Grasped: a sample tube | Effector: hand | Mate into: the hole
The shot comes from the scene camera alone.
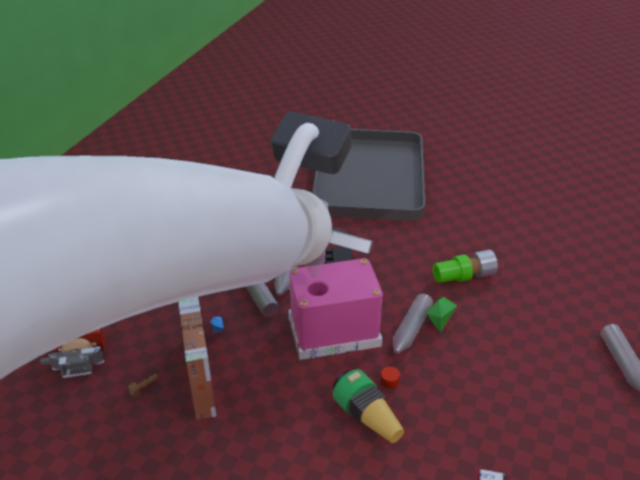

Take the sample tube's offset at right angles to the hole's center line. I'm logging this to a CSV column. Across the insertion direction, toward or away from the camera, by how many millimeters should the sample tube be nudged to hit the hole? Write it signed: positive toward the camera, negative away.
3.0
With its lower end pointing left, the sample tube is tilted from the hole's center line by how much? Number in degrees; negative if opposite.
3
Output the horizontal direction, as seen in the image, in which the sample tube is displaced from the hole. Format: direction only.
left
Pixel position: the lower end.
(313, 277)
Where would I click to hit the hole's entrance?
(317, 288)
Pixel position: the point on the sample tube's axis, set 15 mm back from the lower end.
(314, 264)
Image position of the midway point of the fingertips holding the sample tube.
(318, 226)
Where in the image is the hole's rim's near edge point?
(317, 295)
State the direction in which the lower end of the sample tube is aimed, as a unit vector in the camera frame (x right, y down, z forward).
[-0.05, 0.82, 0.56]
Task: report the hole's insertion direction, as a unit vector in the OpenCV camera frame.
[0.00, 0.78, 0.63]
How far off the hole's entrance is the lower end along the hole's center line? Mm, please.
11.2 mm
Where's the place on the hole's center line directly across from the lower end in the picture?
(317, 279)
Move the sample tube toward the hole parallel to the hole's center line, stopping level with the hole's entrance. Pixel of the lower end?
(313, 286)
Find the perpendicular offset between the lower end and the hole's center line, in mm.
5.0 mm
